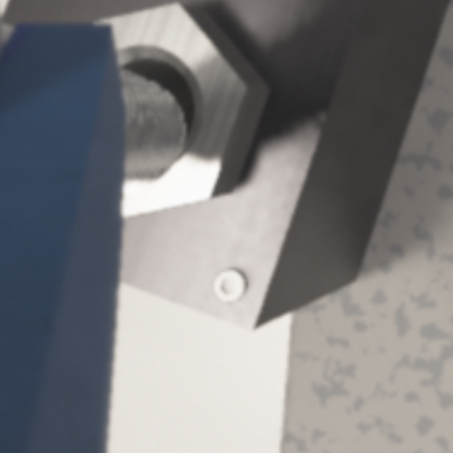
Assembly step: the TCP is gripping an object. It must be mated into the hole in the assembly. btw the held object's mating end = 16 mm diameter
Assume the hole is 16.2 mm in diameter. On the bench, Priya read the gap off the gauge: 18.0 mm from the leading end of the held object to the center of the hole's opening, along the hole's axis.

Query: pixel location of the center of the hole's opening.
(138, 111)
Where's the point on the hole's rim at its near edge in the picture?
(190, 110)
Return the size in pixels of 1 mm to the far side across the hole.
6.3
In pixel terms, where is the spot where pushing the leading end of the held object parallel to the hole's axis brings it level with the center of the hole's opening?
(177, 133)
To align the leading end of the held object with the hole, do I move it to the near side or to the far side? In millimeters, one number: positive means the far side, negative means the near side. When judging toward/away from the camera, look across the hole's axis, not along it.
6
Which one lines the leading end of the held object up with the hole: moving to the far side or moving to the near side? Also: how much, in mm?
far side, 6 mm
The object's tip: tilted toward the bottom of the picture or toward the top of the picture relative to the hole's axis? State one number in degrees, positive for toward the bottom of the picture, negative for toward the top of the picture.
5
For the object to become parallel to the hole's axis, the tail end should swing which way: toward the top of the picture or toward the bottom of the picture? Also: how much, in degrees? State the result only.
down, 5 degrees
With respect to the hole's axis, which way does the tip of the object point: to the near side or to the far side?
far side
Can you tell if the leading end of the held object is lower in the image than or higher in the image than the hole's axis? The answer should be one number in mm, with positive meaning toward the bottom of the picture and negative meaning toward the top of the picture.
3
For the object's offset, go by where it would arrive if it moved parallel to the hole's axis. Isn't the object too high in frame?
No
